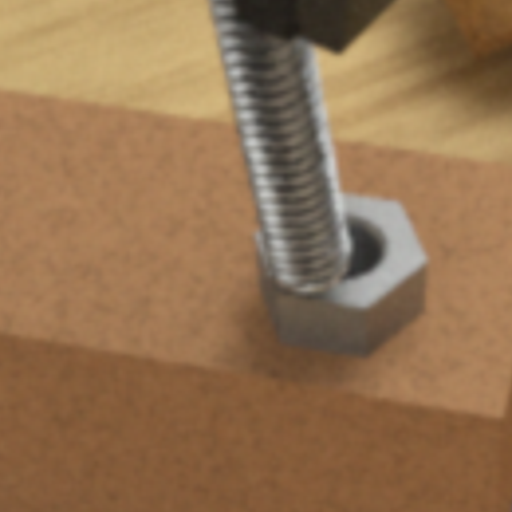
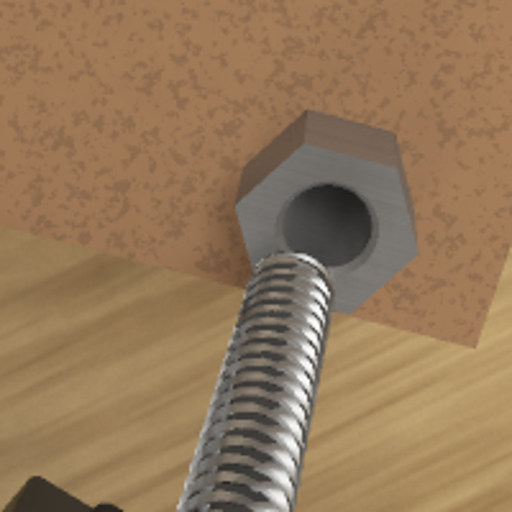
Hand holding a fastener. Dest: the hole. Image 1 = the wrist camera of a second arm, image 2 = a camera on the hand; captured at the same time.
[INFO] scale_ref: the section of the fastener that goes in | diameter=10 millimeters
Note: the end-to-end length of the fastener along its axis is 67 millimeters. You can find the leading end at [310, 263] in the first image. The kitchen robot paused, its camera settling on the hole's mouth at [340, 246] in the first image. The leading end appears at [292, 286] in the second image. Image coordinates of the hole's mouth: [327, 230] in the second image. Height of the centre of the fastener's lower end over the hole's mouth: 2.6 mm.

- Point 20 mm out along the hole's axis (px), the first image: [337, 117]
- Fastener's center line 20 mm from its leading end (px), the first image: [285, 141]
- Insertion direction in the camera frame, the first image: [0.01, 0.63, 0.78]
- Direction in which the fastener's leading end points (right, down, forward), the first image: [0.11, 0.57, 0.82]
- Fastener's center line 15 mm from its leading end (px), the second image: [268, 385]
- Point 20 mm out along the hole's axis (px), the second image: [321, 343]
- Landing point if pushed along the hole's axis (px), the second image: [294, 273]
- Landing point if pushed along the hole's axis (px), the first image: [310, 278]
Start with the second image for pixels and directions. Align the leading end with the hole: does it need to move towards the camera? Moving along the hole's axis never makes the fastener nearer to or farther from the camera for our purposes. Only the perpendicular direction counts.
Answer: Yes
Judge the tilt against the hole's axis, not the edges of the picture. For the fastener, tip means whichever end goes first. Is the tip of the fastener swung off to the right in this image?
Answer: Yes.
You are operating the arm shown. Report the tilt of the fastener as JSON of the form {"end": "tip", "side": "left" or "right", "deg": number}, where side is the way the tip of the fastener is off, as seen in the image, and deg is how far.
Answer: {"end": "tip", "side": "right", "deg": 6}
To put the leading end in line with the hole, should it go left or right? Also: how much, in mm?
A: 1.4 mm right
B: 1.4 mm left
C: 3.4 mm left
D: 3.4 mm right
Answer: D
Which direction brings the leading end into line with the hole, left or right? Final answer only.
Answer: Right
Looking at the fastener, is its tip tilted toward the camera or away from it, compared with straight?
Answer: toward
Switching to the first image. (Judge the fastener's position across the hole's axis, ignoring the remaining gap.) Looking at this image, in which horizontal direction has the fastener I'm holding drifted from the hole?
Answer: To the left.
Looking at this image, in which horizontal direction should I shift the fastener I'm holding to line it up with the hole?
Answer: To the right.
